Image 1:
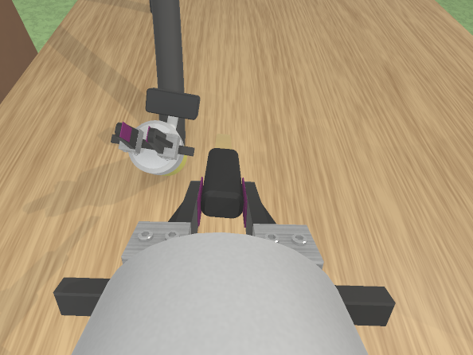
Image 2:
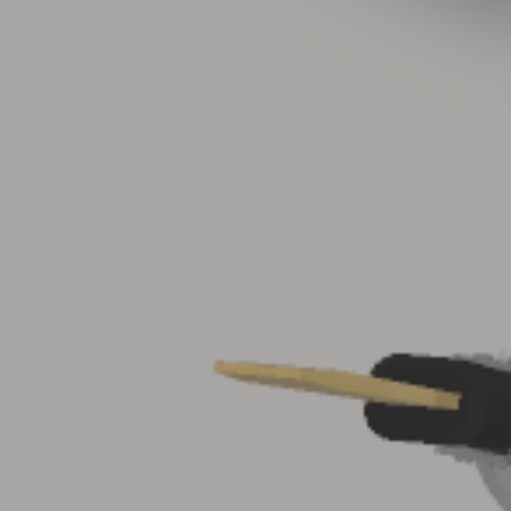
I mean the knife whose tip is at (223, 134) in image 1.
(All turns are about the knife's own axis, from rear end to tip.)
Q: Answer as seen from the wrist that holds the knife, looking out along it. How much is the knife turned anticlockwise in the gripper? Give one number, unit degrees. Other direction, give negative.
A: -4

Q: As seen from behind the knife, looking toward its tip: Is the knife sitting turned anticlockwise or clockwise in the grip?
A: Clockwise

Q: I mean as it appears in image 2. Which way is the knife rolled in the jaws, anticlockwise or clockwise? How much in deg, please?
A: Anticlockwise, 4 degrees
